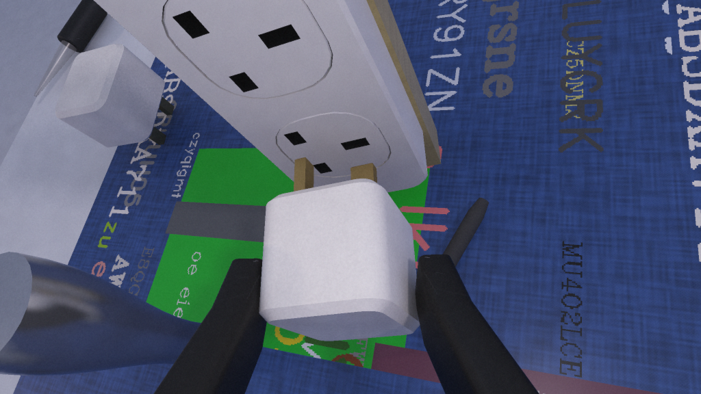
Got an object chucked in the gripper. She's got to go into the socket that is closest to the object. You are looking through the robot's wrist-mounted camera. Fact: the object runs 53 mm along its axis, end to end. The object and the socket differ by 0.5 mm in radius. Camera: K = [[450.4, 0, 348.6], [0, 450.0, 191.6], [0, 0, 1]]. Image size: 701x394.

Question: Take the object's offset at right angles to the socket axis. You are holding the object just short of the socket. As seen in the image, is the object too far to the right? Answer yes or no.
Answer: Yes
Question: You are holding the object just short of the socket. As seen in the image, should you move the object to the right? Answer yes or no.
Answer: No
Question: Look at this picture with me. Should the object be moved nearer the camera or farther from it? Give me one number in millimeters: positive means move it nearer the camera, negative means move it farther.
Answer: +4.6 mm
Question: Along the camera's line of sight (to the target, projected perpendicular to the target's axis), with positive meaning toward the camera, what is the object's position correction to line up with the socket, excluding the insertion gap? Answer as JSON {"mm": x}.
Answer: {"mm": 4.6}
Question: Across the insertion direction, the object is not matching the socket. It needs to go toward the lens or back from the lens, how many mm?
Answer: Toward the lens, 4.6 mm.
